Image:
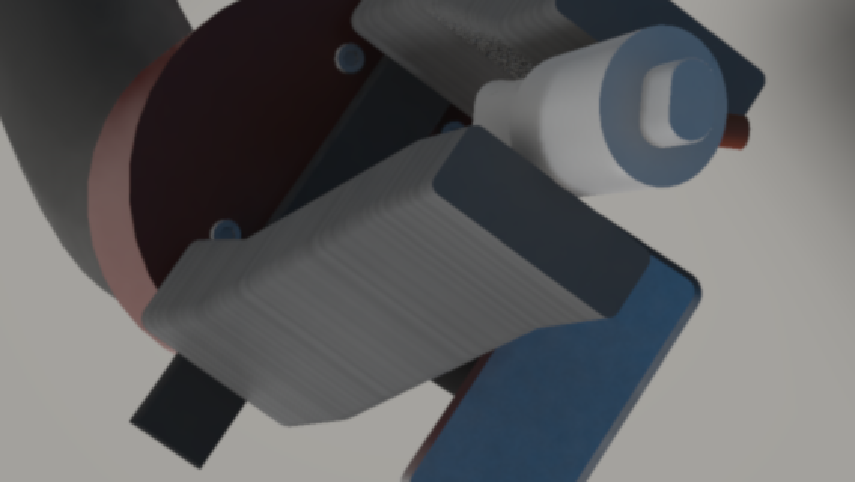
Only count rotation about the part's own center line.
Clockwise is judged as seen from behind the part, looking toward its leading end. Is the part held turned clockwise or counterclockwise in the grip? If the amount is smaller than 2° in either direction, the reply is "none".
Clockwise

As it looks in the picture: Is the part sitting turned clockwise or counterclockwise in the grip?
Counterclockwise

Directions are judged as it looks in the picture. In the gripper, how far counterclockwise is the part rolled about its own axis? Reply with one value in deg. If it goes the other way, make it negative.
30
